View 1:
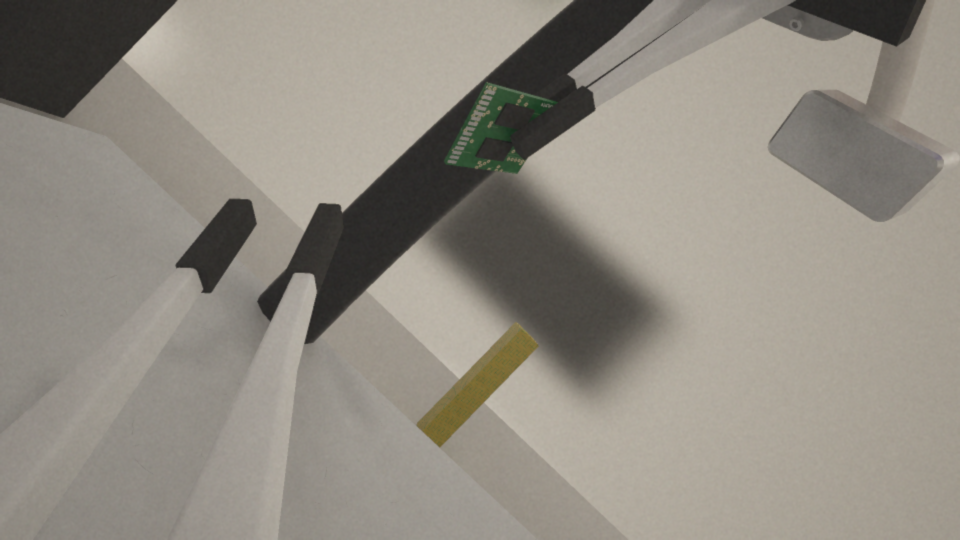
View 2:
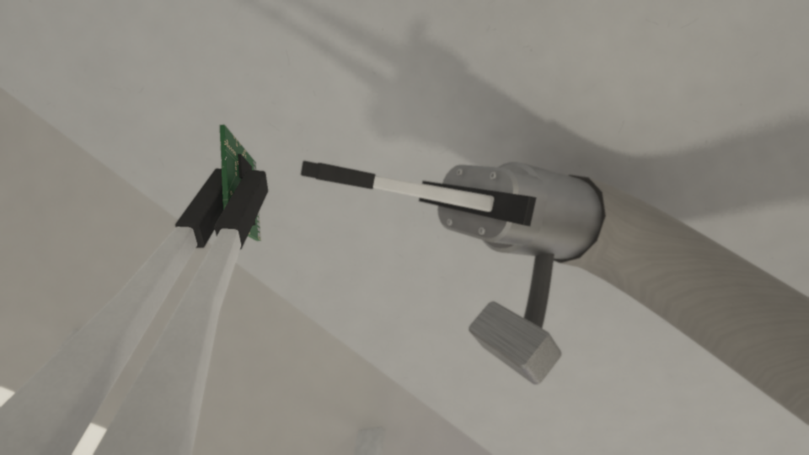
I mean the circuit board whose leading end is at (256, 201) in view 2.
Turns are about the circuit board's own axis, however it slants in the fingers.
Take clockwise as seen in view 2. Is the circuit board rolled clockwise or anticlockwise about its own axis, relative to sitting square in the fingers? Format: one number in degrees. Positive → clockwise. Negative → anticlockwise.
-9

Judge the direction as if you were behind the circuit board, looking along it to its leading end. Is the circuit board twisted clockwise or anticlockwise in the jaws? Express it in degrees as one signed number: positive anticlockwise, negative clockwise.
9
